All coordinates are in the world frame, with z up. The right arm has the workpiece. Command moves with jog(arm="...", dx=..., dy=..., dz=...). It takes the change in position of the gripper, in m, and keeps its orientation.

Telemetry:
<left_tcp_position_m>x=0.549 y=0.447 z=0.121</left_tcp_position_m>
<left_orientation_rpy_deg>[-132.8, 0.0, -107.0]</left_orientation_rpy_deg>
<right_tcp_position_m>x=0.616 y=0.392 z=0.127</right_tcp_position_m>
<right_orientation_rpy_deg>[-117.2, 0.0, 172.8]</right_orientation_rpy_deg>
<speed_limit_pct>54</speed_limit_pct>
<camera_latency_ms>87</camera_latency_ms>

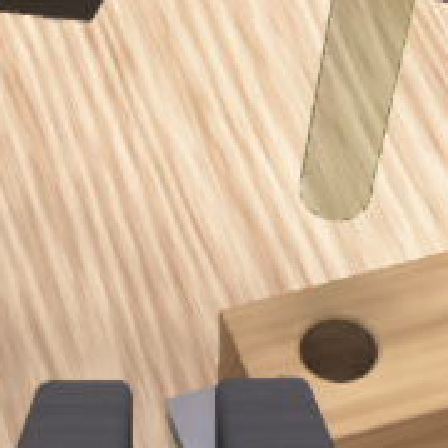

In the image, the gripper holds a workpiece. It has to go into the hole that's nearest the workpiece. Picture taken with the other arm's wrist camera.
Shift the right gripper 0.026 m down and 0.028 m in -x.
jog(arm="right", dx=-0.028, dy=0.000, dz=-0.026)

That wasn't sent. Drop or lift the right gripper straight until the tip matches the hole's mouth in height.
jog(arm="right", dx=0.000, dy=0.000, dz=-0.040)
